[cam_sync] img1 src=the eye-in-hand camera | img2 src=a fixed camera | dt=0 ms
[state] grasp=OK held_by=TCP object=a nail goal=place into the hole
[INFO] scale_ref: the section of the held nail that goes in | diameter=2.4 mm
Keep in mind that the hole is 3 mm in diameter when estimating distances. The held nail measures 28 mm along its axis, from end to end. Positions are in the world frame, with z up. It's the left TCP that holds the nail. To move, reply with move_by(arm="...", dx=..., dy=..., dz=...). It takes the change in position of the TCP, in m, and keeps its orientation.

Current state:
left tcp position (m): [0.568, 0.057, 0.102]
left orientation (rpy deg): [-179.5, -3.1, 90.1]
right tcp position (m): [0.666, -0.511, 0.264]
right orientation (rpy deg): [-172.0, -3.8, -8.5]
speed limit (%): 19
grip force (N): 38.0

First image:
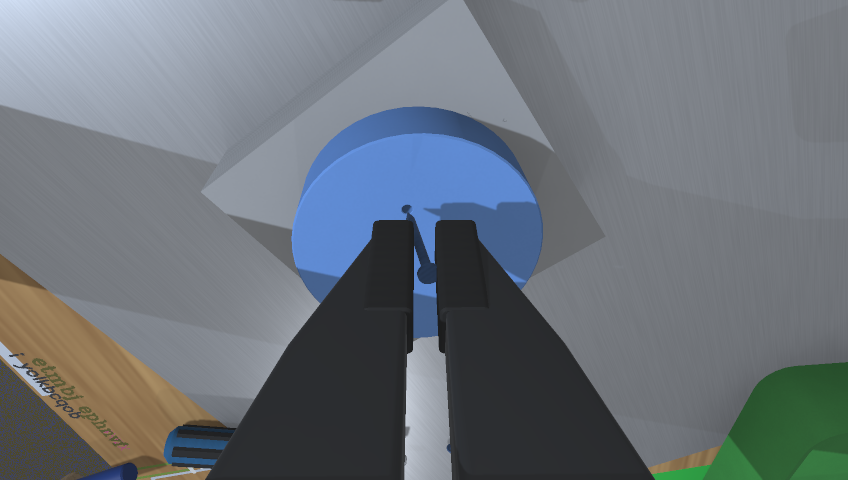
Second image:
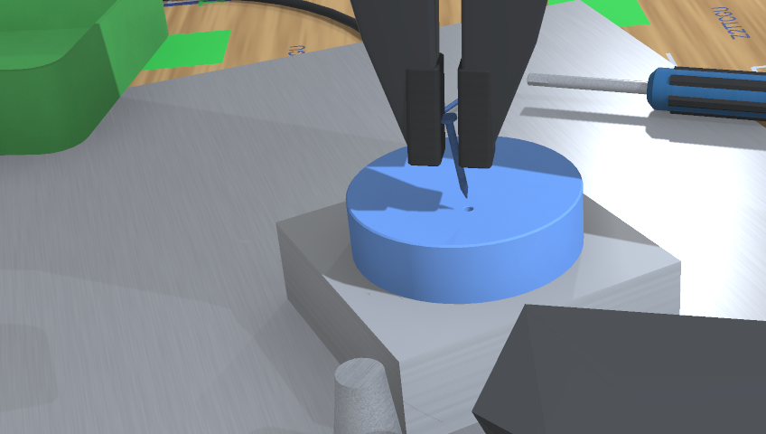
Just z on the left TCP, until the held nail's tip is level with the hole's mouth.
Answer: move_by(arm="left", dx=0.000, dy=0.000, dz=-0.005)
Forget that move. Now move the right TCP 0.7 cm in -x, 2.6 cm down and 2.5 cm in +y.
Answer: move_by(arm="right", dx=-0.007, dy=0.025, dz=-0.026)
